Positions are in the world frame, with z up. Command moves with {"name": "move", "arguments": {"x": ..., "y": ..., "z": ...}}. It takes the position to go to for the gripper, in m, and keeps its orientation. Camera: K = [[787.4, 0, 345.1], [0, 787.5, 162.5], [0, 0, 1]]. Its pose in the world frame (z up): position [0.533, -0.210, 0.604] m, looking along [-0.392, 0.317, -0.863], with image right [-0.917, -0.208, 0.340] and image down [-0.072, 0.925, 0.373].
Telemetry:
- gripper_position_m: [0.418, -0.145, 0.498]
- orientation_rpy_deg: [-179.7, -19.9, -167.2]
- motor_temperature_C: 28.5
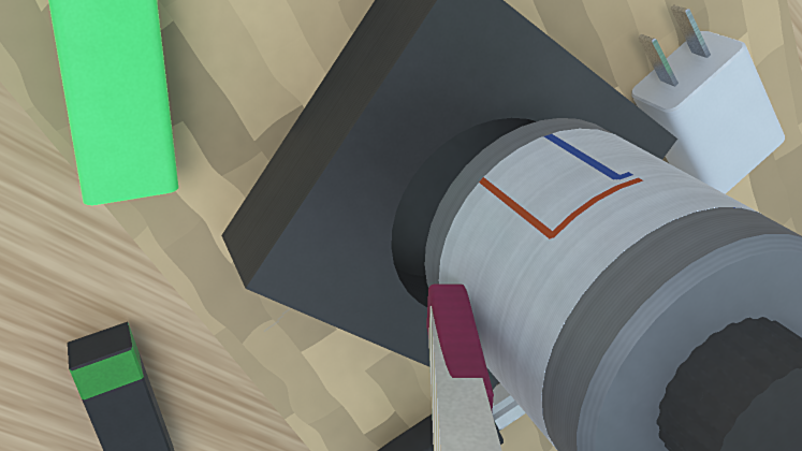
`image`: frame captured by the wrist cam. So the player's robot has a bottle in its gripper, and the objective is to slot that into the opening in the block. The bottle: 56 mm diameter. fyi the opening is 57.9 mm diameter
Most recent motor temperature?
28.5 C

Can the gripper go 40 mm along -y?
{"name": "move", "arguments": {"x": 0.418, "y": -0.185, "z": 0.498}}

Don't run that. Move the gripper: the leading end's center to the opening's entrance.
{"name": "move", "arguments": {"x": 0.411, "y": -0.136, "z": 0.474}}
